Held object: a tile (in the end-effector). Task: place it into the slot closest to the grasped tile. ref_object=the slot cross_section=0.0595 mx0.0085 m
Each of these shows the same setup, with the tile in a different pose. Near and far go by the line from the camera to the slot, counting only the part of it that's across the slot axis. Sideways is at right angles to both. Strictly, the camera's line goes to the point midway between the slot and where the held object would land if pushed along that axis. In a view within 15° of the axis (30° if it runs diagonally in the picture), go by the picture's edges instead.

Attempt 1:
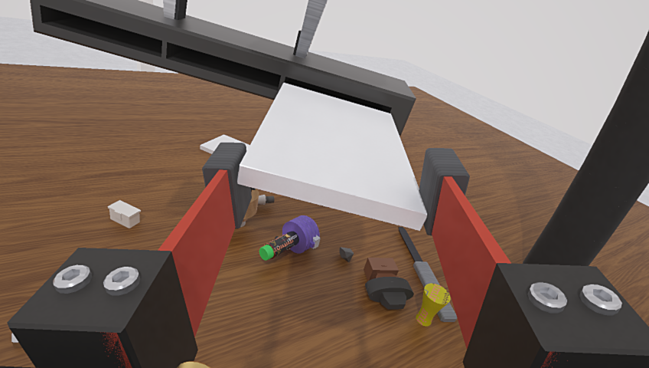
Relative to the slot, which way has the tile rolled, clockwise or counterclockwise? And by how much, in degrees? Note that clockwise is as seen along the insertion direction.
0°
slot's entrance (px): x=337, y=99

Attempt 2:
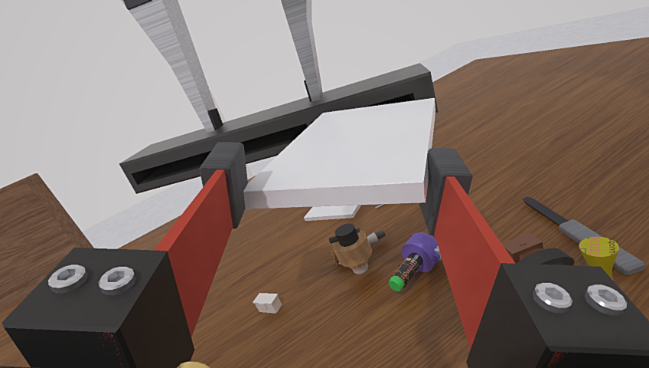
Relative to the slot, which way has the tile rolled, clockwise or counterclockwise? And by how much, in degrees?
clockwise, 6°
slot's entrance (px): x=362, y=115

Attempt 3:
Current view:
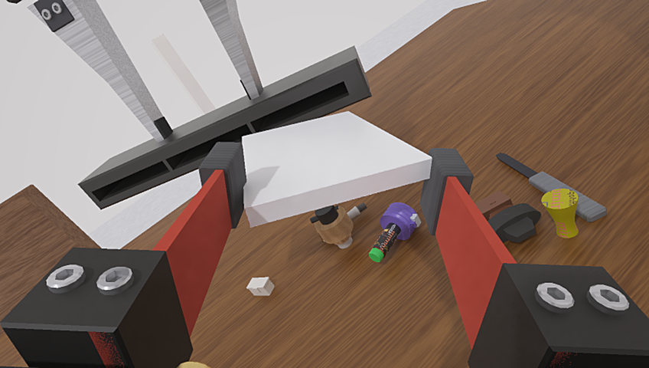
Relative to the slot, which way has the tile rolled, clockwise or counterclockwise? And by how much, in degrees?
clockwise, 14°
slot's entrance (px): x=298, y=108

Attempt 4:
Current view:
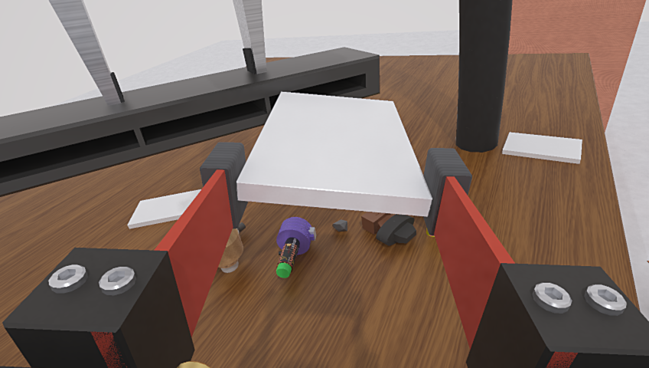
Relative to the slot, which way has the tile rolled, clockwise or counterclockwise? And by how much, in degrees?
clockwise, 10°
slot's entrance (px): x=320, y=92

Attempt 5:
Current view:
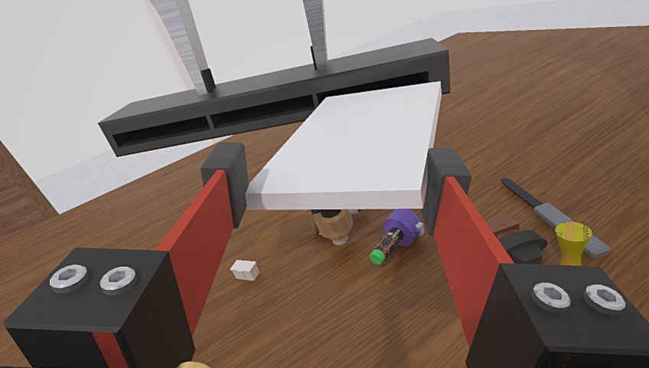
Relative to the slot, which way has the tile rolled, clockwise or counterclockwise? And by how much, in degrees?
counterclockwise, 2°
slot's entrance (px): x=372, y=90

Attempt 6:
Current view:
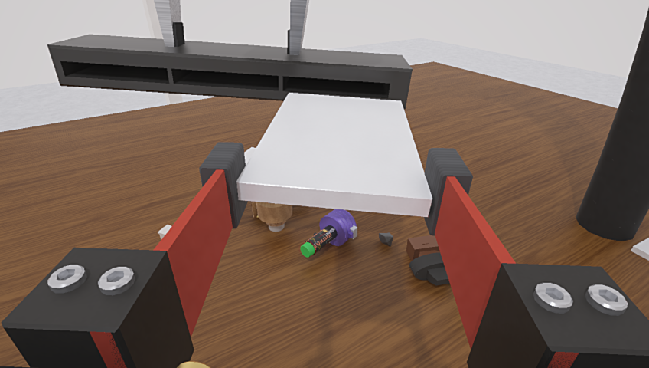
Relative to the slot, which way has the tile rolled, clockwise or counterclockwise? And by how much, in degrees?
0°
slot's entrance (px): x=335, y=87

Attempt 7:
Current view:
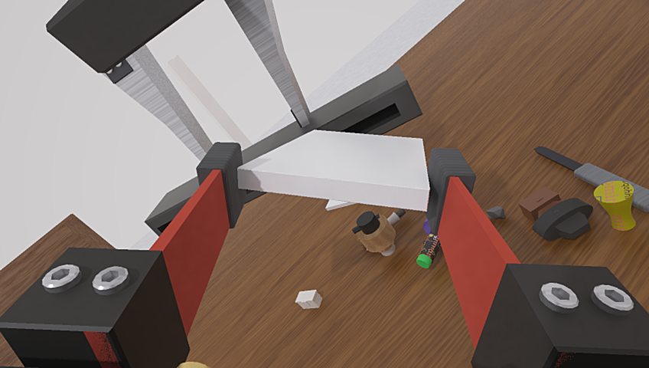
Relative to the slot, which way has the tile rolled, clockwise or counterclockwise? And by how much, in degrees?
clockwise, 31°
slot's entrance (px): x=351, y=133
